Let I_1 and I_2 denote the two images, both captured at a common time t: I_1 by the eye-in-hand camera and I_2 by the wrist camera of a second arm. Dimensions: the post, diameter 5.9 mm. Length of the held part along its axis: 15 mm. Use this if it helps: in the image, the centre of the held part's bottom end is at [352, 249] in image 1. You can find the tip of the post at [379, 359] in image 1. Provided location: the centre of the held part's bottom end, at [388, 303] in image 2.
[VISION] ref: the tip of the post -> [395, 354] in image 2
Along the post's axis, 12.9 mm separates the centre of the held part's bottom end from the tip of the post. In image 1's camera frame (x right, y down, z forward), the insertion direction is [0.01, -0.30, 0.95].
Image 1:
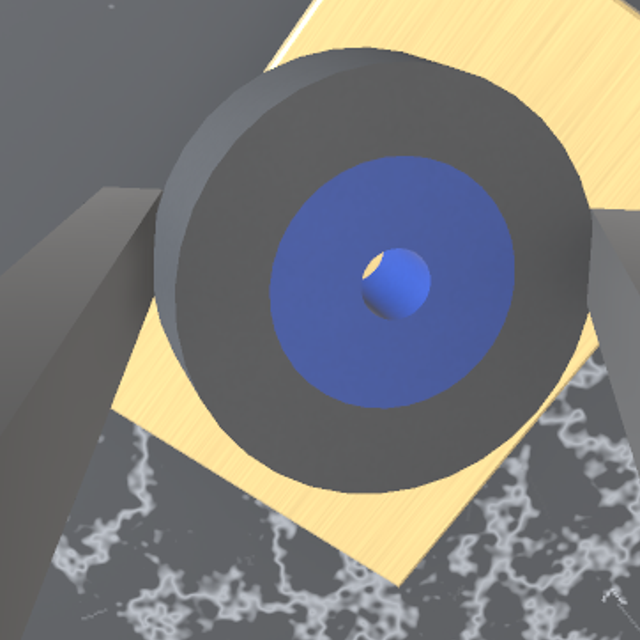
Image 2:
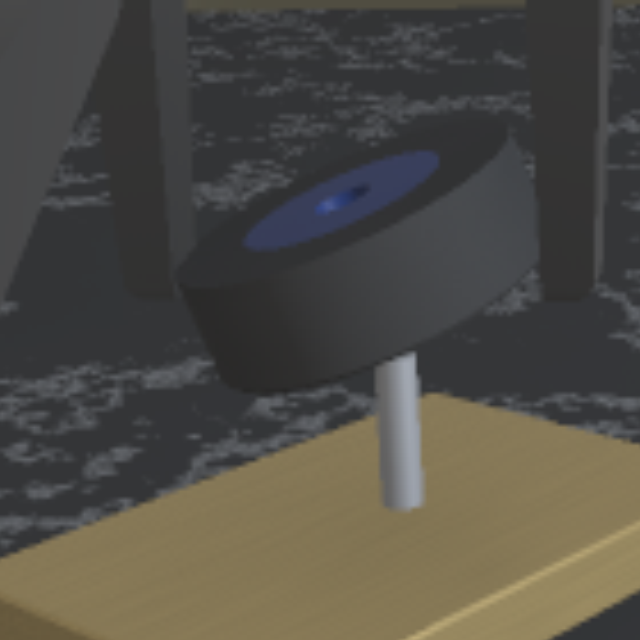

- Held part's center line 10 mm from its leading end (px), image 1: [380, 271]
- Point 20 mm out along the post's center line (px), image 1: [377, 432]
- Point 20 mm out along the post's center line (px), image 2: [387, 214]
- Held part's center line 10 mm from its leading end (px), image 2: [357, 234]
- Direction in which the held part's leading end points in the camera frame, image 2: [0.39, 0.91, 0.11]
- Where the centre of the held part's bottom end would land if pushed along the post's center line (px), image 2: [393, 399]
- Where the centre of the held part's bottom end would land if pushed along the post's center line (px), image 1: [355, 213]
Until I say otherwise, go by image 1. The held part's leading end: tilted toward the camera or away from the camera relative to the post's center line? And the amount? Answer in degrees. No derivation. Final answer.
6° away
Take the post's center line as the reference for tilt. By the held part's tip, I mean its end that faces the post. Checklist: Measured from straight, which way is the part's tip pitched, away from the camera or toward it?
The tip is pitched 6° away from the camera.
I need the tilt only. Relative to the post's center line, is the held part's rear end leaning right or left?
Right
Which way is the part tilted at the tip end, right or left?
Left
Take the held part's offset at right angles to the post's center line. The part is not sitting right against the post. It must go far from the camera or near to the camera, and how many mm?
Far from the camera, by 19.7 mm.
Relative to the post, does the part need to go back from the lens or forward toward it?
Back from the lens, 19.7 mm.
